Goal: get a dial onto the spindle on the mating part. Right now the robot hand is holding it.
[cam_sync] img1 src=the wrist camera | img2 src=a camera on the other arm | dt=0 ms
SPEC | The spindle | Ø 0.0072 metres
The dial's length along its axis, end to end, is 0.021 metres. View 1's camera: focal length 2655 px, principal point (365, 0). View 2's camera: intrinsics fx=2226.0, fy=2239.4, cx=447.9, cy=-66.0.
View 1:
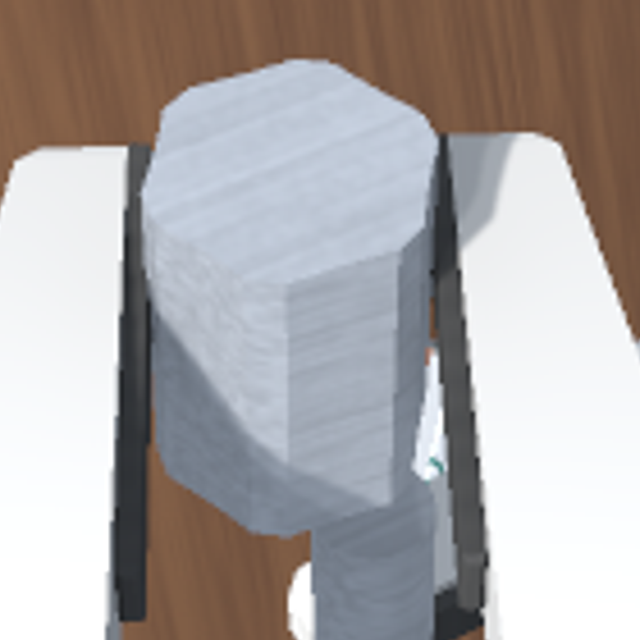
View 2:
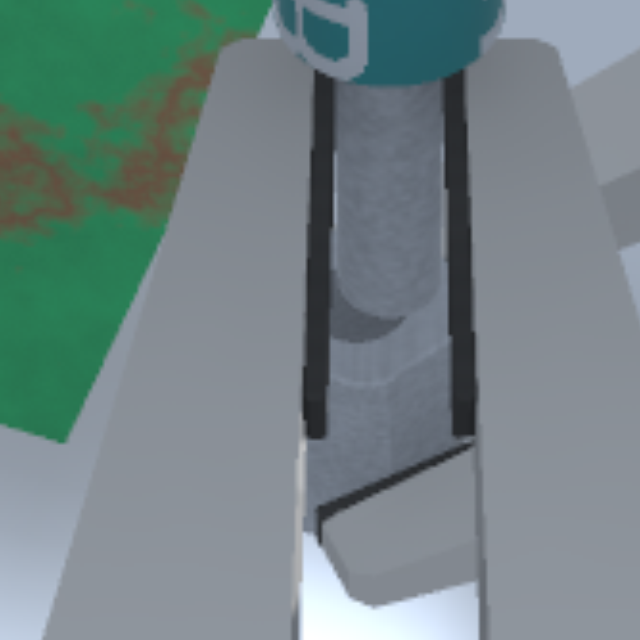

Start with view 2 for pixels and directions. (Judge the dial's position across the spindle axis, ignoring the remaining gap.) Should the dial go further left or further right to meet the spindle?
right
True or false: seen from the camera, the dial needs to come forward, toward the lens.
True
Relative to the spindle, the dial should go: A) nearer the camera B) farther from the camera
A
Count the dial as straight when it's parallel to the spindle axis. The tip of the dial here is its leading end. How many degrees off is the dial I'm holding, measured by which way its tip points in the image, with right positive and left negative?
-3°
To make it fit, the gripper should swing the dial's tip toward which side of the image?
Right
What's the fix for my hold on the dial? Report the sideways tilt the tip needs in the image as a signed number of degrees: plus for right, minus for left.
3°
